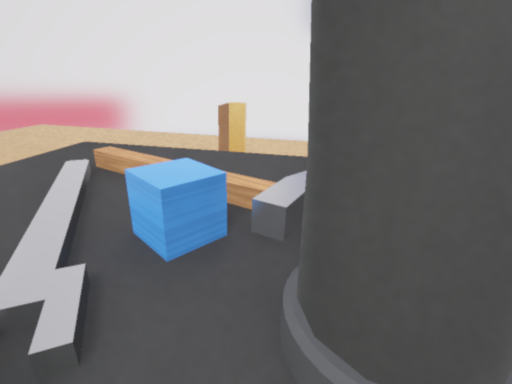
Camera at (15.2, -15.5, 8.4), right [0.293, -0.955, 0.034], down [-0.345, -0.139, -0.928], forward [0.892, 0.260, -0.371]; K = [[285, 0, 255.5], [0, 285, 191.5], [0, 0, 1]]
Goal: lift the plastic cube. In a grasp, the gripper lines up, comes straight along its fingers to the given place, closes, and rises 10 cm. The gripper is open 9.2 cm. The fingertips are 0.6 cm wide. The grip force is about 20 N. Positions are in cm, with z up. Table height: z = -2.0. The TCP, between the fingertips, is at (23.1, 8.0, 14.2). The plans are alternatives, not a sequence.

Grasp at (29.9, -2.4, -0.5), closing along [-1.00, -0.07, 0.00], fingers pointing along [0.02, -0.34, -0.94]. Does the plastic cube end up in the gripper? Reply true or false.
false

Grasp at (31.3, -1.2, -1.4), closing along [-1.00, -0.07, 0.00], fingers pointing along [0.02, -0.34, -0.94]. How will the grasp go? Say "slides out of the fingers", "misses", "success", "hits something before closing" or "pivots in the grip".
misses

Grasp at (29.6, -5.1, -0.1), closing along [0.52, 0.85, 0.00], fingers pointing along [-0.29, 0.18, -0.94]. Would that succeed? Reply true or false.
true

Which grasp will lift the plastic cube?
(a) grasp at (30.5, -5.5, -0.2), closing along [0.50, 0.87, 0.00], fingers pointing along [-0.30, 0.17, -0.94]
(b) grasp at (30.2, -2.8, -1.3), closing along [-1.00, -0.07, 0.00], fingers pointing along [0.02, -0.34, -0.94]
(a)
